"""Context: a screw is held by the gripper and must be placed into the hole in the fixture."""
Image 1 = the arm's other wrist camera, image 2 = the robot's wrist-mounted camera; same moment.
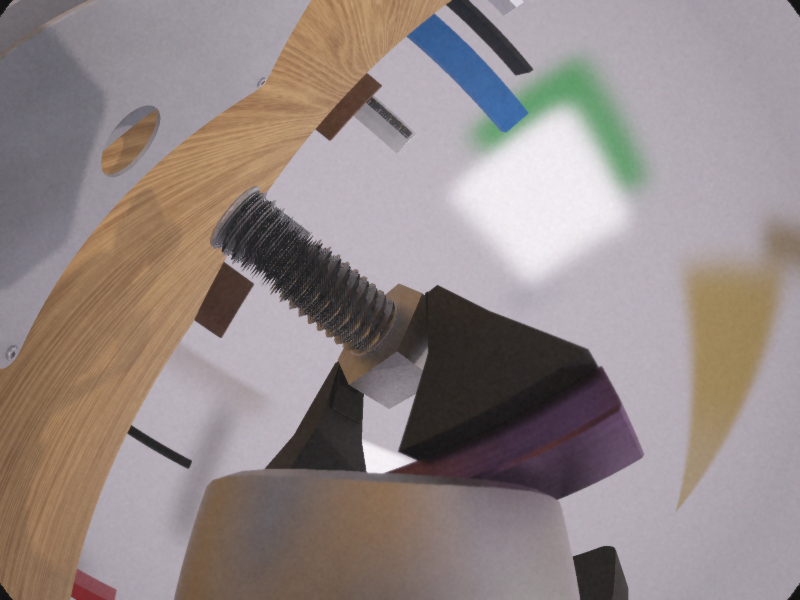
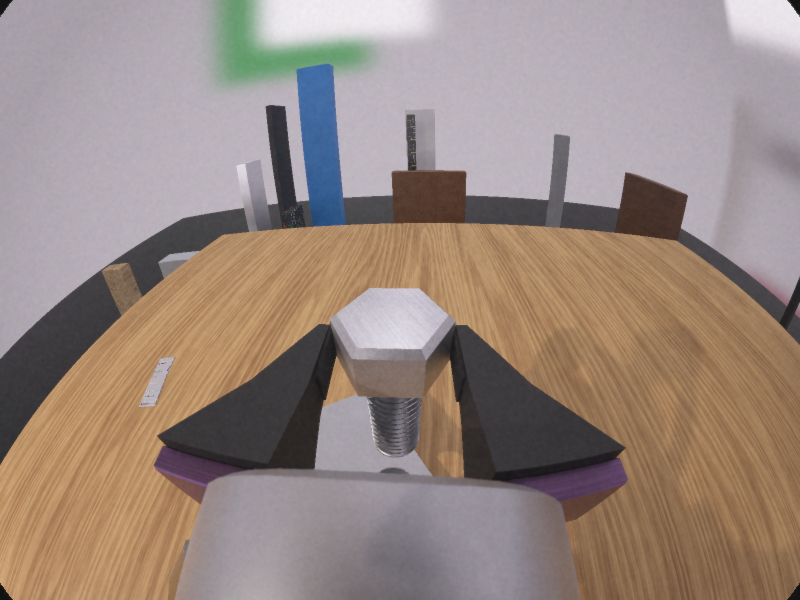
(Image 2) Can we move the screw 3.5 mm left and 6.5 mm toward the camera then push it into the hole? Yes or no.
No. Swing the screw's tail end 2.7° away from the camera, pivoting on its tip. Then make that move, and push it straight in.
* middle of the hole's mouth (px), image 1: (131, 141)
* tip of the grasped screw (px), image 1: (232, 214)
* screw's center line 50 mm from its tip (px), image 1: (373, 328)
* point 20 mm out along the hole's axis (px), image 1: (181, 182)
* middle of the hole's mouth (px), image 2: (393, 483)
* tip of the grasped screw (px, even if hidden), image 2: (396, 438)
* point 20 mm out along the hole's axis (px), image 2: (391, 467)
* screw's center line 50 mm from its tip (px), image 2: (393, 359)
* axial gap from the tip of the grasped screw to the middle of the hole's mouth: 34.4 mm
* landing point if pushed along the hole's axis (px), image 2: (399, 472)
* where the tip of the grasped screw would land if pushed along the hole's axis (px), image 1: (145, 144)
